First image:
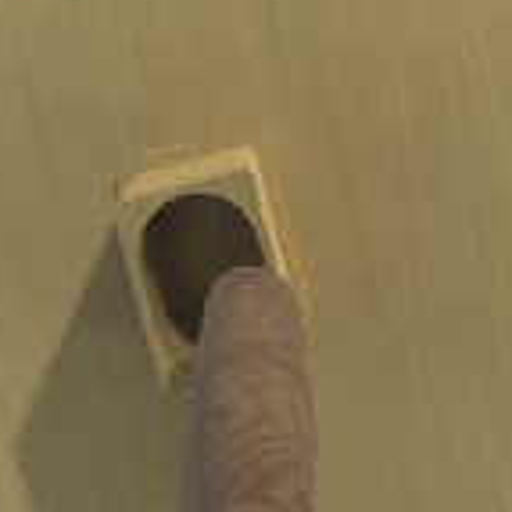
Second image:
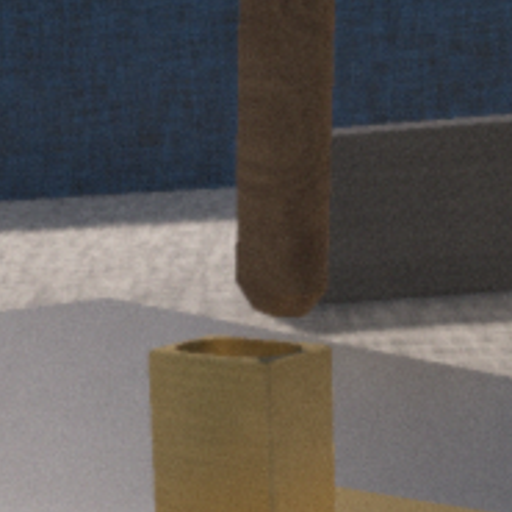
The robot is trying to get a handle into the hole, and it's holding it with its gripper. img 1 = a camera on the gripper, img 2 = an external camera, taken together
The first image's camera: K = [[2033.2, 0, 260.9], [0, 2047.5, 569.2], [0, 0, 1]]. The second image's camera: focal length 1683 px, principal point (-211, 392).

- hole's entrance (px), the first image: (207, 285)
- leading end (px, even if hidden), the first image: (244, 336)
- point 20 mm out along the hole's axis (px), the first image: (201, 311)
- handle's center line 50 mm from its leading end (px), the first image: (246, 461)
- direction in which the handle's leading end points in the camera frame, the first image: [-0.01, -0.32, 0.95]
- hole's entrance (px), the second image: (238, 347)
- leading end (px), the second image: (280, 311)
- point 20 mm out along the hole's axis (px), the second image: (233, 213)
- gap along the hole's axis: 5 mm
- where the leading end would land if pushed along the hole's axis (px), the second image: (281, 347)
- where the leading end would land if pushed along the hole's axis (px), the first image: (245, 329)
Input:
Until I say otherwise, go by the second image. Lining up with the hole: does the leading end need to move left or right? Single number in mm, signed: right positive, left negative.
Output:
-6
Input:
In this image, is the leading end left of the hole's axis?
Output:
no
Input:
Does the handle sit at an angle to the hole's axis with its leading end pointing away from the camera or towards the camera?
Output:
away
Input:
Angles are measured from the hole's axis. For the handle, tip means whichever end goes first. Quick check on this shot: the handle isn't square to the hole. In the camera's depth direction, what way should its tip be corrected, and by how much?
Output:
Toward the camera, 2°
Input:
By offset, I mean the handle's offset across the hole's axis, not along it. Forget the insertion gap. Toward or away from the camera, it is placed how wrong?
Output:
Too much toward the camera
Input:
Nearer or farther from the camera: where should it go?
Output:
farther
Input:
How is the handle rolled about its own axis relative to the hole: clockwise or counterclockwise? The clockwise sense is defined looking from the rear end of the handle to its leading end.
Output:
clockwise
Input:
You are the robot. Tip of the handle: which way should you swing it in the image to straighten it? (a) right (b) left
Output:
a
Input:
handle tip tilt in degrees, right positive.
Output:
-3
